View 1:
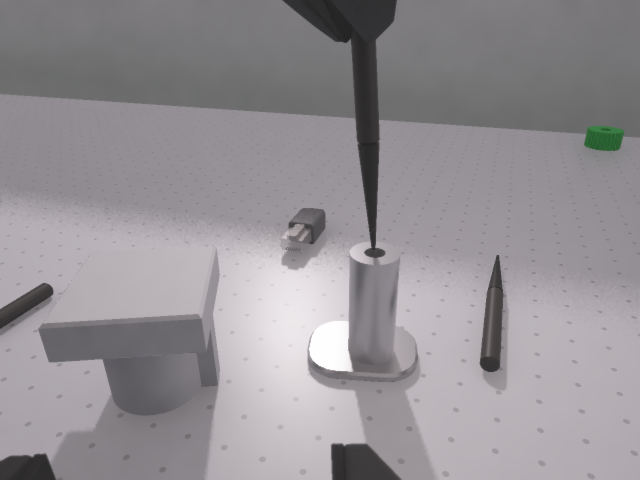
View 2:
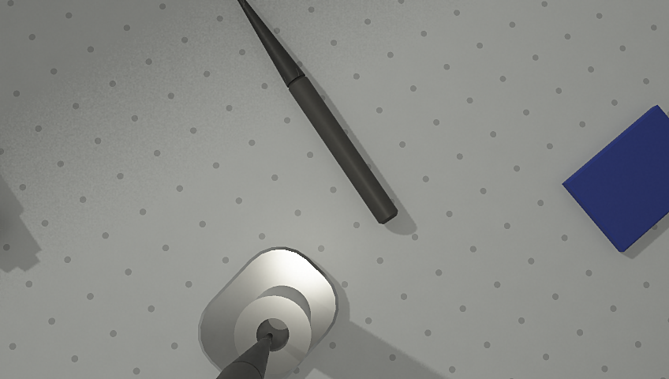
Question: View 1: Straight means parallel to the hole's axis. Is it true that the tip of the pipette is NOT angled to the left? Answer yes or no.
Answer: yes
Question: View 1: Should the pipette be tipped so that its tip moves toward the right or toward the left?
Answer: Its tip should move toward the left.
